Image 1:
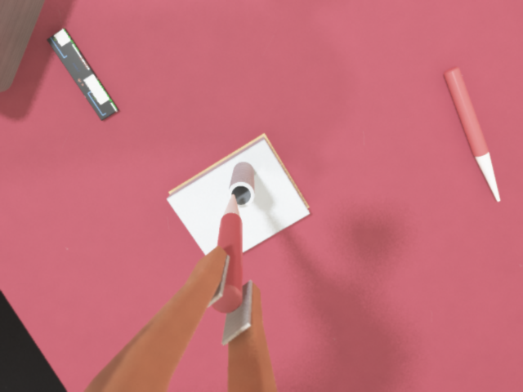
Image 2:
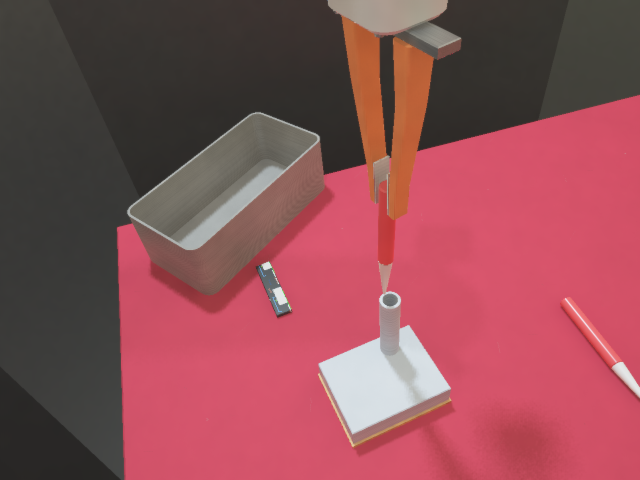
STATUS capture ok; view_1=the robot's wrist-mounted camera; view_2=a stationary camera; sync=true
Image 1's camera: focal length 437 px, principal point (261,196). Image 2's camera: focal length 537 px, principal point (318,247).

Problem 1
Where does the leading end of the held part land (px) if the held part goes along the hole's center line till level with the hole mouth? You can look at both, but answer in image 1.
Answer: (233,193)
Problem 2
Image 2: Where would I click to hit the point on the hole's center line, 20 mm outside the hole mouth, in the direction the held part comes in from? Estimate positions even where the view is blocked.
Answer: (390,284)
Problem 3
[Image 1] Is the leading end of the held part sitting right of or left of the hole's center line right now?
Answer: left
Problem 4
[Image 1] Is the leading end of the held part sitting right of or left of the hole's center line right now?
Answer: left
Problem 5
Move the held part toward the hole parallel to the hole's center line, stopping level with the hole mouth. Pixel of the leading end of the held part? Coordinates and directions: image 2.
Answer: (384,298)
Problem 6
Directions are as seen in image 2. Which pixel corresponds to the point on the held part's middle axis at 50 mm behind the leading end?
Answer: (385,255)
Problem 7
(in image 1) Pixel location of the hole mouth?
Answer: (241,195)
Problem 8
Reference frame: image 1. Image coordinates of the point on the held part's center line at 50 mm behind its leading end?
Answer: (231,225)
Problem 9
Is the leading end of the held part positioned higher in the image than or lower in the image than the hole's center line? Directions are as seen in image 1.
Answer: higher
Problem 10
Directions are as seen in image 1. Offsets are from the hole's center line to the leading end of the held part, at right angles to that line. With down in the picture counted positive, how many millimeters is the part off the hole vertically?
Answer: -1.2 mm
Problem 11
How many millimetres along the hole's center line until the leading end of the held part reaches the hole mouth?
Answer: 6.5 mm
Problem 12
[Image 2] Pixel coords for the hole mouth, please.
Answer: (390,299)
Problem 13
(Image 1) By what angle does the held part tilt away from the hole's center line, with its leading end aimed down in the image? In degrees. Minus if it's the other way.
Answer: -3
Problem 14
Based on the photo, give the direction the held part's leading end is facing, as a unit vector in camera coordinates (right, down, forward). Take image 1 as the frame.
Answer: [-0.04, -0.31, 0.95]
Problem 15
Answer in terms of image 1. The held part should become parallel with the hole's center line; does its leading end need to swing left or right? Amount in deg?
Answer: right, 1 degree
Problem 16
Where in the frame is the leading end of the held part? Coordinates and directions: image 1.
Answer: (233,196)
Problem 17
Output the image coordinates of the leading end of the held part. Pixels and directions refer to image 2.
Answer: (384,293)
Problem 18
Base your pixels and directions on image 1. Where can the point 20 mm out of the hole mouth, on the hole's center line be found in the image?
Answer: (240,203)
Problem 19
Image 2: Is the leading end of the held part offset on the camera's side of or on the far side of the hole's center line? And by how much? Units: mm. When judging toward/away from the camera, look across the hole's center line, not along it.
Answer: far side, 1.5 mm
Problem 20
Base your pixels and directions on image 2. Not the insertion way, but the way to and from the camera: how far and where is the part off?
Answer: 1.5 mm too far from the camera
